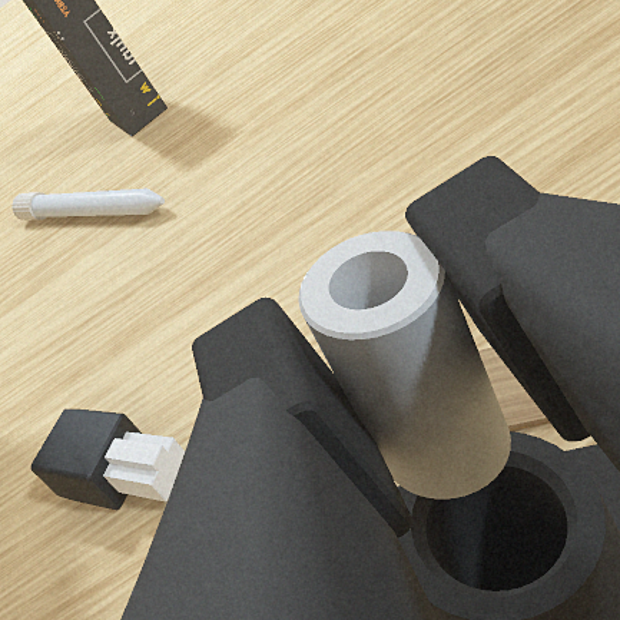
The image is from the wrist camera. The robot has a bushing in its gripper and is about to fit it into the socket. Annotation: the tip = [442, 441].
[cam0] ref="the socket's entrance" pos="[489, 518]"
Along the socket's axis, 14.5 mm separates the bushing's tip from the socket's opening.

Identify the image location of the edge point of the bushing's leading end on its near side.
[474, 492]

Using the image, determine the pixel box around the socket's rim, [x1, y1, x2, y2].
[421, 459, 563, 584]

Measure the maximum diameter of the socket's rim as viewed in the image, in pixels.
142 px

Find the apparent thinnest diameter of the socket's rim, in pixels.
125 px

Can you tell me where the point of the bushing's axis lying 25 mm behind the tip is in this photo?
[370, 285]

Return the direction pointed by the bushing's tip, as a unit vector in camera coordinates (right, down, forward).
[0.47, 0.73, 0.50]

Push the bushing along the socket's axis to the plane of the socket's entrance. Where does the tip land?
[489, 515]

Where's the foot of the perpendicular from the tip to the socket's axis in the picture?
[442, 444]

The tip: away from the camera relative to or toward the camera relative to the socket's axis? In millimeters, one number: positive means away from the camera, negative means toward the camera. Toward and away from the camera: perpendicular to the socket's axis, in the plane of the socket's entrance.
0

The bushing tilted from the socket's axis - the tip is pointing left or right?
Left

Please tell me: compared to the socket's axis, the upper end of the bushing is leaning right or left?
Right

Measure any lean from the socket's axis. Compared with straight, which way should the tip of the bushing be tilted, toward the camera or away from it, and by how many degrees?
Toward the camera, 3°

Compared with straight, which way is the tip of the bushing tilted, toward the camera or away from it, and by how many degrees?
Away from the camera, 3°
